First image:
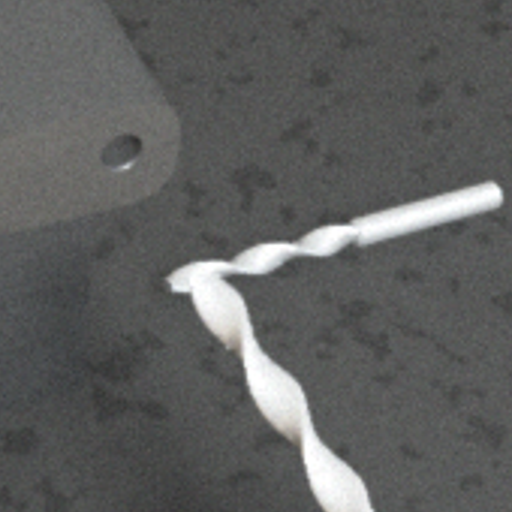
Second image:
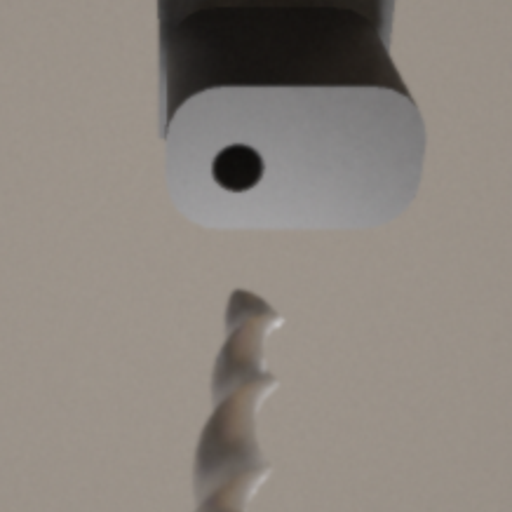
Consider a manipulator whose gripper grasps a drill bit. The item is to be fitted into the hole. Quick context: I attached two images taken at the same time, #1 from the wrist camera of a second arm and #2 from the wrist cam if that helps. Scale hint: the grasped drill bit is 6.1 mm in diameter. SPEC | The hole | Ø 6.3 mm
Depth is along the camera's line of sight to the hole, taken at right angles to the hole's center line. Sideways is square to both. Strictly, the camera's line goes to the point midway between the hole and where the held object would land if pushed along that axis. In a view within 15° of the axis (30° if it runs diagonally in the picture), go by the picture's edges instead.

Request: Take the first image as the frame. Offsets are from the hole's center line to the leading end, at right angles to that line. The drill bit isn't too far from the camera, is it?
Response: No, it isn't.
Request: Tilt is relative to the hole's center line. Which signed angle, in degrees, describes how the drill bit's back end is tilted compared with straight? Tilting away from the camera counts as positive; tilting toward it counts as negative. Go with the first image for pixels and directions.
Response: +13°
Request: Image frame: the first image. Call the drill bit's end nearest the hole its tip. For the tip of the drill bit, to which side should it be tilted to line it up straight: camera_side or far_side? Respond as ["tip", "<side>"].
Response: ["tip", "far_side"]
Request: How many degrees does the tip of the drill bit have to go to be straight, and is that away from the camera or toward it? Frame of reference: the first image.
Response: 13°, away from the camera
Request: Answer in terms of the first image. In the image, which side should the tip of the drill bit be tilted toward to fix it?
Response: Right
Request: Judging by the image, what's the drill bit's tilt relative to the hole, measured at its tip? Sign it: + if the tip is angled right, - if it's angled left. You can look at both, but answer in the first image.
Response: -2°
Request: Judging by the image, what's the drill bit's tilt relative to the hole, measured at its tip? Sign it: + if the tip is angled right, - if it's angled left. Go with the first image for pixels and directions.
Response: -2°
